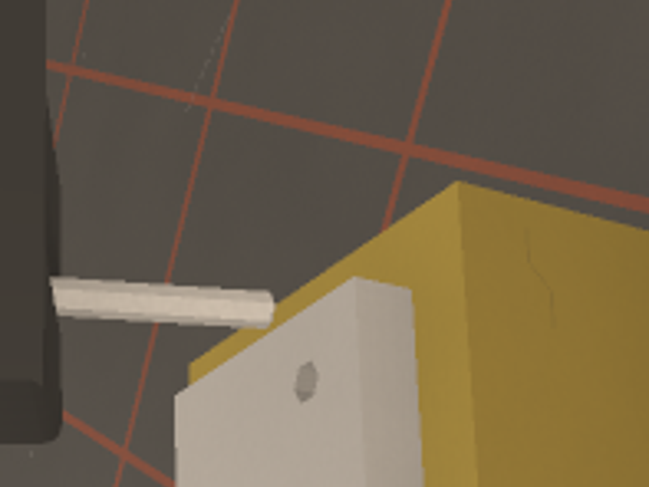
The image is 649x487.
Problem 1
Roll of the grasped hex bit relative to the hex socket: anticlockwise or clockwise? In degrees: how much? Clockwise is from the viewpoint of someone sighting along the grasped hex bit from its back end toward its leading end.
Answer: Unclear from this view: somewhere between 12° clockwise and 30° anticlockwise. I'd look again from closer, or from another side.

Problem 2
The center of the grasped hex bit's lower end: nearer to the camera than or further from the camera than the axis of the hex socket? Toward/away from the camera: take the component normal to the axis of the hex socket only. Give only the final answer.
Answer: nearer

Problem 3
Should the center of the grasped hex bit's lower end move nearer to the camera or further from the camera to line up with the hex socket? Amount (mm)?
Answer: 3.7 mm further

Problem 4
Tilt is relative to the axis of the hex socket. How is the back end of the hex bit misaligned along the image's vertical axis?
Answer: Tilted down

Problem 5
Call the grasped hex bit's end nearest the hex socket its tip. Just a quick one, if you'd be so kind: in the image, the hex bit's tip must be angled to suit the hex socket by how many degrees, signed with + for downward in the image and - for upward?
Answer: +7°

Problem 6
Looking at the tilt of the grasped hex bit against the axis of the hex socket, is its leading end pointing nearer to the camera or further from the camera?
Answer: nearer

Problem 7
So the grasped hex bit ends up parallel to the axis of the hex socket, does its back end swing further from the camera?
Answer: no
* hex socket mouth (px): (306, 382)
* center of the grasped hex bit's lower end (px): (270, 310)
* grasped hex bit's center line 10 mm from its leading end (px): (160, 303)
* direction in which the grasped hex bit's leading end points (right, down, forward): [0.97, 0.01, 0.25]

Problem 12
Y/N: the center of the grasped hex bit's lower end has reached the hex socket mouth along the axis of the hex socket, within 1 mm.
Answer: no
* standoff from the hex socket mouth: 7.5 mm
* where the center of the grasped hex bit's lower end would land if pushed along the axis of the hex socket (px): (340, 325)
